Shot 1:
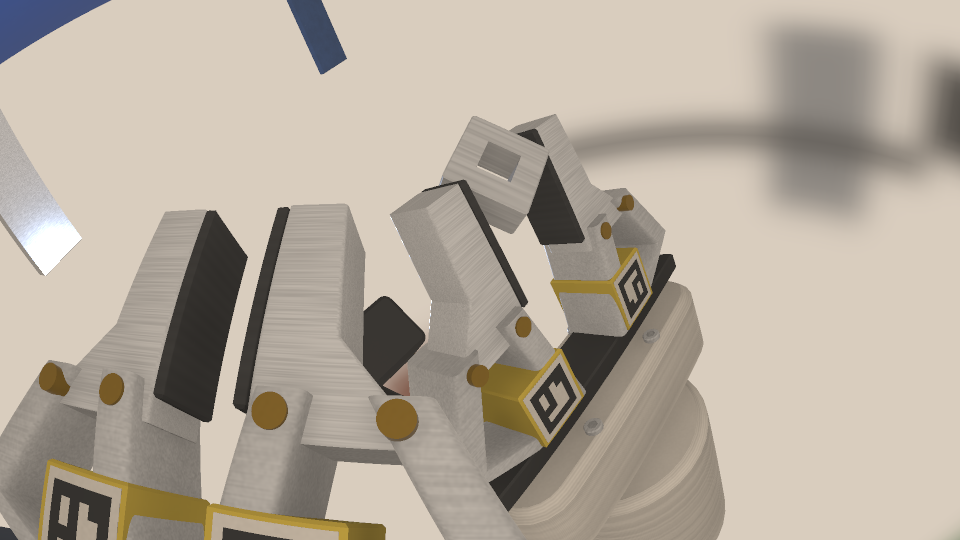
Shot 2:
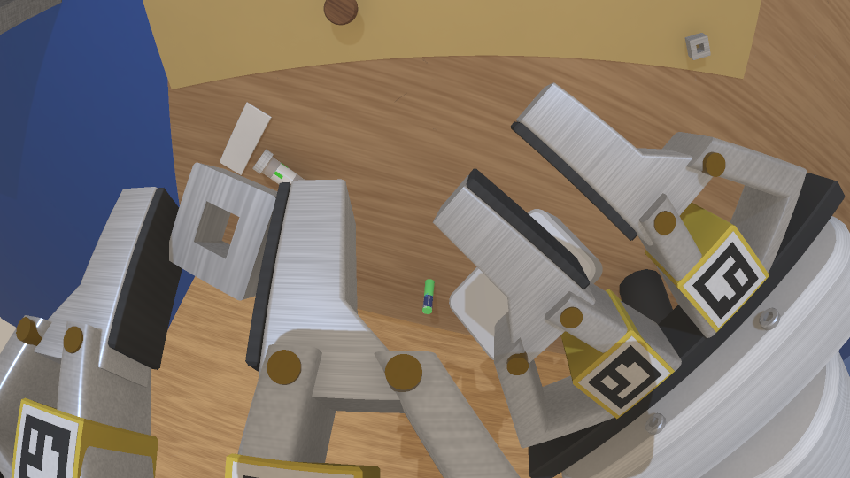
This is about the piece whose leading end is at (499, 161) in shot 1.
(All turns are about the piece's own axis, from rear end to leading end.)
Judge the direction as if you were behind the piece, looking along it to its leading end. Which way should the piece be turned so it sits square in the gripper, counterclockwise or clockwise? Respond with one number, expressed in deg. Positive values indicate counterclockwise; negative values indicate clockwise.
22

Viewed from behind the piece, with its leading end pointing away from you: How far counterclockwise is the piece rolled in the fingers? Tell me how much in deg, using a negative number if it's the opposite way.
-22
